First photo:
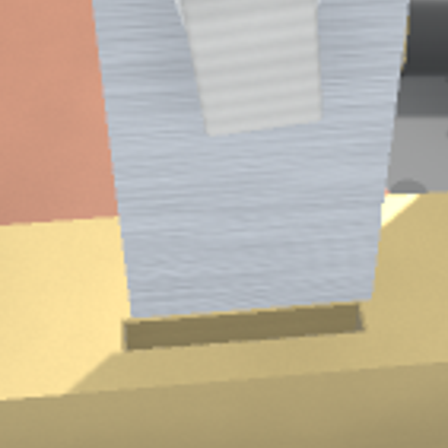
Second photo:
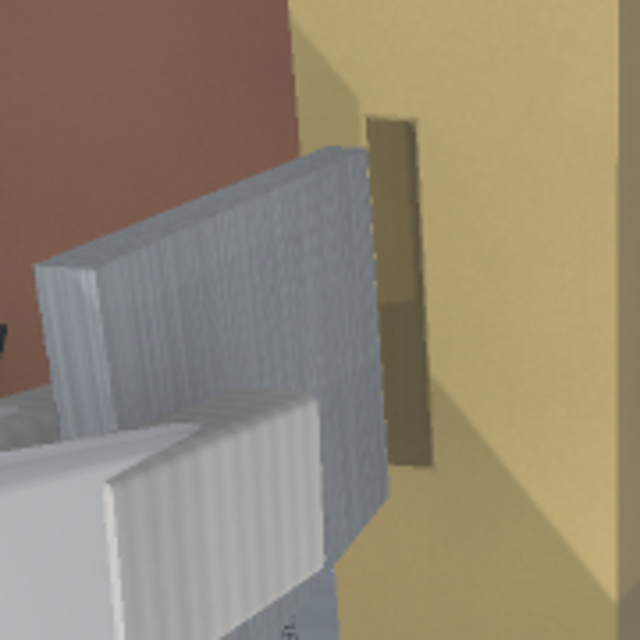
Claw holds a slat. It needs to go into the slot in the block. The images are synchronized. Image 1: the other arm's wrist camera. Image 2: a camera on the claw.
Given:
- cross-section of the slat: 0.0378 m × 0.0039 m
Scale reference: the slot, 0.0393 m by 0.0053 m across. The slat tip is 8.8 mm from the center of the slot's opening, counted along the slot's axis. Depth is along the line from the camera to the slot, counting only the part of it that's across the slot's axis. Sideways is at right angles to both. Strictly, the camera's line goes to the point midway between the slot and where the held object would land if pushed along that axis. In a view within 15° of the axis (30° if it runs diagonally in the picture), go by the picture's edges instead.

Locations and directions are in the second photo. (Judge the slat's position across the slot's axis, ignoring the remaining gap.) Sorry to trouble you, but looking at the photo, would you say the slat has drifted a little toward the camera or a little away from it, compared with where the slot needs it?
away

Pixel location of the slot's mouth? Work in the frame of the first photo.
(243, 325)

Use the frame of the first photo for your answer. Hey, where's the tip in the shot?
(251, 300)

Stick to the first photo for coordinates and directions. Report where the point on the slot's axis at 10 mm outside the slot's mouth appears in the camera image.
(243, 291)

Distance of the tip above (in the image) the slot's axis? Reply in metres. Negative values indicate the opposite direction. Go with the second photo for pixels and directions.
-0.0004

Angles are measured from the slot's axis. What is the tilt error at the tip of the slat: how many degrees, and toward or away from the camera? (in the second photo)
4° away from the camera

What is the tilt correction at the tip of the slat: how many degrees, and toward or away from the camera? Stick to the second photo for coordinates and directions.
4° toward the camera

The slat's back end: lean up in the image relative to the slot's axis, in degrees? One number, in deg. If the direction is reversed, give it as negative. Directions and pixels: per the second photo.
-3

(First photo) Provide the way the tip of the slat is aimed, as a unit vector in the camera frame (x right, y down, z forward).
[0.01, 0.73, 0.68]

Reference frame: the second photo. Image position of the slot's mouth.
(398, 302)

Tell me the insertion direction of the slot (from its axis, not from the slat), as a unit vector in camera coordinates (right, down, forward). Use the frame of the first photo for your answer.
[0.01, 0.67, 0.74]

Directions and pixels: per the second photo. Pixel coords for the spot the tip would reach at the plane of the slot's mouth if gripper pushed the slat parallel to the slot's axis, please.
(390, 311)

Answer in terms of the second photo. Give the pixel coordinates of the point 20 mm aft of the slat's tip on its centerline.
(299, 379)

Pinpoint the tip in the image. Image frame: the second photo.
(361, 329)

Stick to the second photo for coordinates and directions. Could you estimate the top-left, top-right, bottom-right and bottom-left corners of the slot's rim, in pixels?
(363, 118), (412, 122), (430, 469), (386, 465)

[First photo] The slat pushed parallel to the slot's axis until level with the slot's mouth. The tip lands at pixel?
(250, 329)

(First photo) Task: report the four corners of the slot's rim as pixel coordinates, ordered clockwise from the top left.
(123, 321), (358, 302), (364, 329), (124, 349)

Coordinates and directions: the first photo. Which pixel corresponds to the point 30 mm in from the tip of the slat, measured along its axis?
(251, 162)

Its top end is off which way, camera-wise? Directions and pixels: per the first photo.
Away from the camera.

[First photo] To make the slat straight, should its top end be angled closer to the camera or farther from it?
It should be angled closer to the camera.
